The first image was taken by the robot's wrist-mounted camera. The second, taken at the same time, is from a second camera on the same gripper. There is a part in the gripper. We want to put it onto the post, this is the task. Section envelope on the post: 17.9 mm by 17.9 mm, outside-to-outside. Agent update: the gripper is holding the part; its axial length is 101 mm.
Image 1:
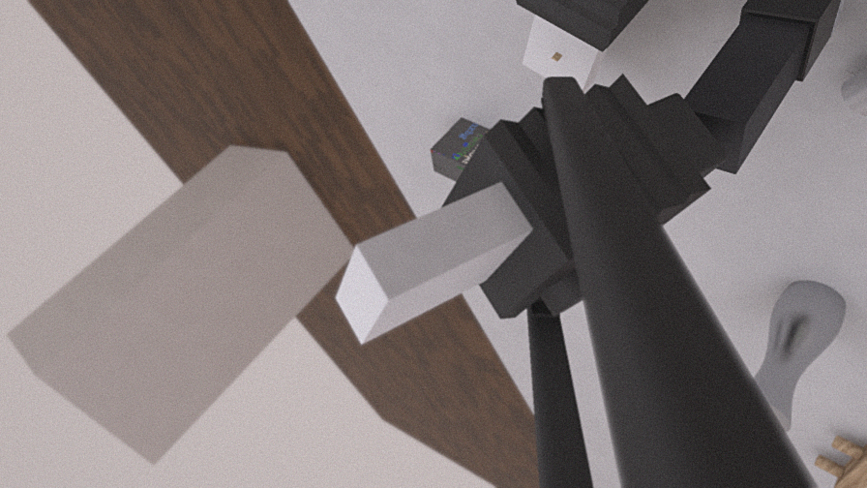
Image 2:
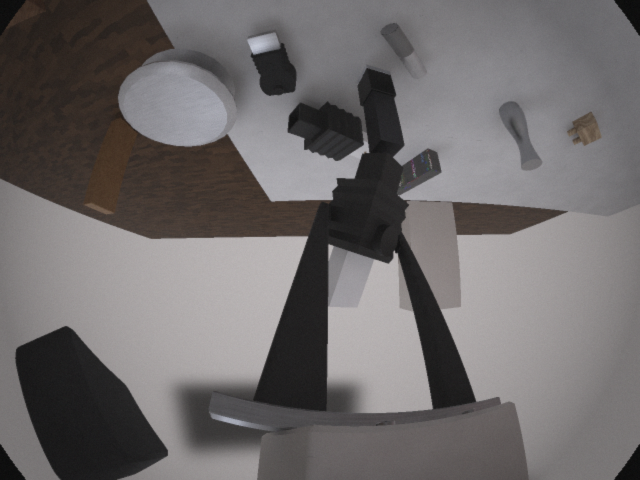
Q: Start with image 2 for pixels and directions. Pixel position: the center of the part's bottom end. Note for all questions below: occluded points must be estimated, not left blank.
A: [383, 160]
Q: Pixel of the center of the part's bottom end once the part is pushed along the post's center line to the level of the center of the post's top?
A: [382, 153]
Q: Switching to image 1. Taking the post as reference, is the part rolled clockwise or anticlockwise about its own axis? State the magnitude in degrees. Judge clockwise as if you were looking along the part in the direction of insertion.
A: clockwise, 30°
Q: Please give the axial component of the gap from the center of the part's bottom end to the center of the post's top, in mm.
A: 6 mm
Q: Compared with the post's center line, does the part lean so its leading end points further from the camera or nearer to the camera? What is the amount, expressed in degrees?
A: further, 9°
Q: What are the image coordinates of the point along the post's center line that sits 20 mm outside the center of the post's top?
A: [674, 188]
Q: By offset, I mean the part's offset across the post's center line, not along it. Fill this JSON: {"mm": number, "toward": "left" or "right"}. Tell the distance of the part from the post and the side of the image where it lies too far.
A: {"mm": 6, "toward": "left"}
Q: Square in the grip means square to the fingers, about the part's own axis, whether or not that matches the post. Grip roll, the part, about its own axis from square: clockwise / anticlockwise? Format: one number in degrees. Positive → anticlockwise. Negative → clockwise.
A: -30
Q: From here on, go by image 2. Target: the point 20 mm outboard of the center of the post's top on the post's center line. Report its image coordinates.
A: [390, 175]
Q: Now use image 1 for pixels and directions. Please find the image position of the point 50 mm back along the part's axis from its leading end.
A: [542, 211]
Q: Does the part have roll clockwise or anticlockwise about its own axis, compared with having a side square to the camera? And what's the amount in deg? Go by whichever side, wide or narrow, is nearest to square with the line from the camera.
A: anticlockwise, 14°
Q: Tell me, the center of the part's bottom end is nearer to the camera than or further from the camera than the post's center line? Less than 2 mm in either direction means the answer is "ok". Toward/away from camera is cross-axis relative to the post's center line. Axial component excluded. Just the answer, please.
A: ok
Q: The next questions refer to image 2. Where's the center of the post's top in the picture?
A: [386, 149]
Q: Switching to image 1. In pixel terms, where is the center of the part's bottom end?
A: [677, 146]
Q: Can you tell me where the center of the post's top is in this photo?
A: [707, 141]
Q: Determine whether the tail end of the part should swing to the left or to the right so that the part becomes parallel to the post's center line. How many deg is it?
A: right, 20°
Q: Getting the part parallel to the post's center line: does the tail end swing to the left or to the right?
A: right
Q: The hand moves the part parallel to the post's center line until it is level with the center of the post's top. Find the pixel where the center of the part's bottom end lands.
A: [686, 134]
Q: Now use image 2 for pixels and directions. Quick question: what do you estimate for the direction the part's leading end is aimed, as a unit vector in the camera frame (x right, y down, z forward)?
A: [0.31, -0.95, 0.00]
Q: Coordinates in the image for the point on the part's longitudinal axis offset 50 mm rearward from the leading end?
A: [362, 229]
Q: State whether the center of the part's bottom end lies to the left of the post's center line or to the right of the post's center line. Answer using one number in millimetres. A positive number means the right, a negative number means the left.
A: -4
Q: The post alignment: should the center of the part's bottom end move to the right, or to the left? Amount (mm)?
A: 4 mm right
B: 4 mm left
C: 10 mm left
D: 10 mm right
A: A
